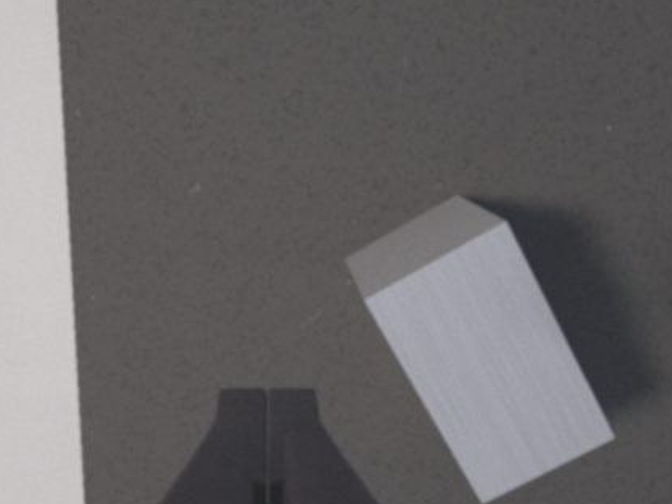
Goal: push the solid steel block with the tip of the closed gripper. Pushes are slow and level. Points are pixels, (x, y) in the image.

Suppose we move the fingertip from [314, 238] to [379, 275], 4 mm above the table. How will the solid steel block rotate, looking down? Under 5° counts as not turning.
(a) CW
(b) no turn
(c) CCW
b
